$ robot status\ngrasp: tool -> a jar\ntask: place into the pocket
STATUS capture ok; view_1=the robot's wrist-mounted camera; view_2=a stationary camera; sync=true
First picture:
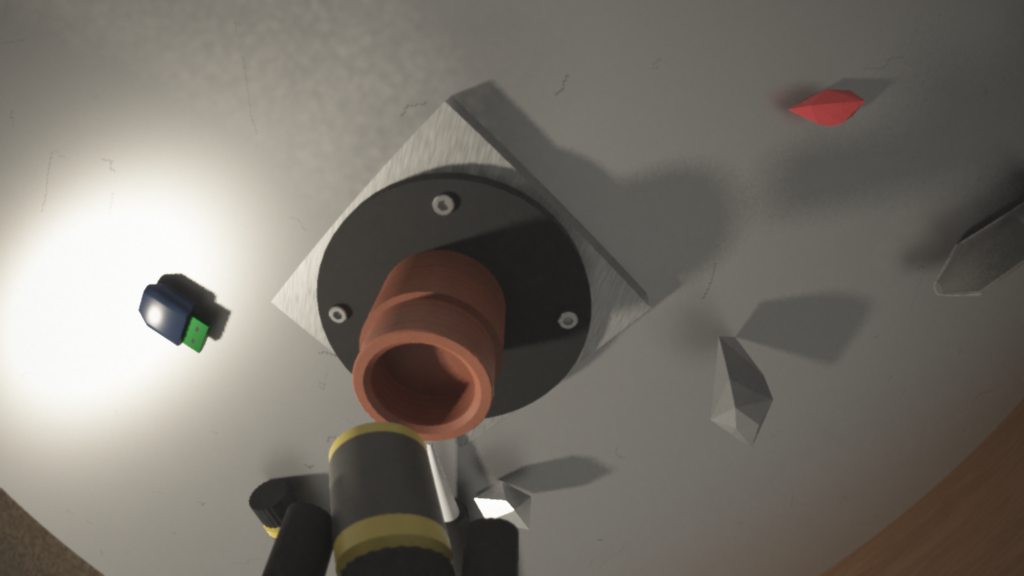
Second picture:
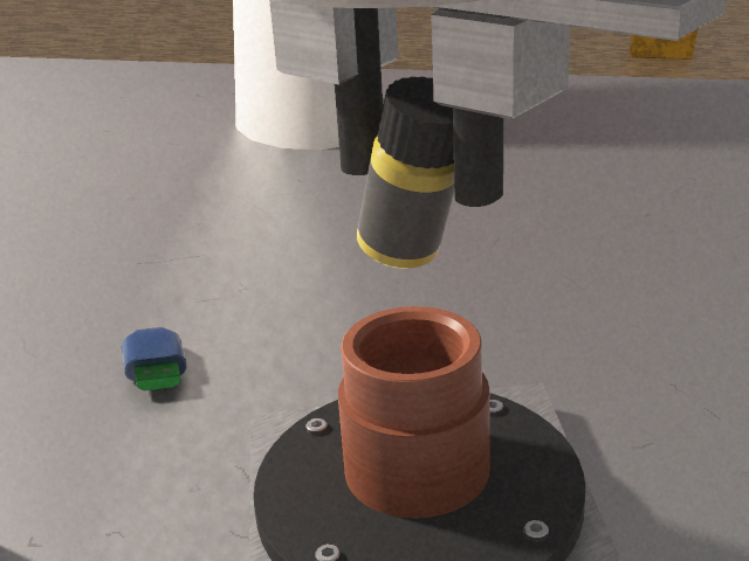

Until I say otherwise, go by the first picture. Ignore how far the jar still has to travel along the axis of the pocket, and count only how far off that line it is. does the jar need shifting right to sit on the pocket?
yes
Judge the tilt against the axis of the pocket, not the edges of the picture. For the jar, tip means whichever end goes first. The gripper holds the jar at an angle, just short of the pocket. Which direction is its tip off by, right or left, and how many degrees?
Left, 17.0 degrees
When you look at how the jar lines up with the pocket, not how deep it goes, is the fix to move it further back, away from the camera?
Yes
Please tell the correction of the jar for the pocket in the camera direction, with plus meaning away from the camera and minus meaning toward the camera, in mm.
+1.1 mm
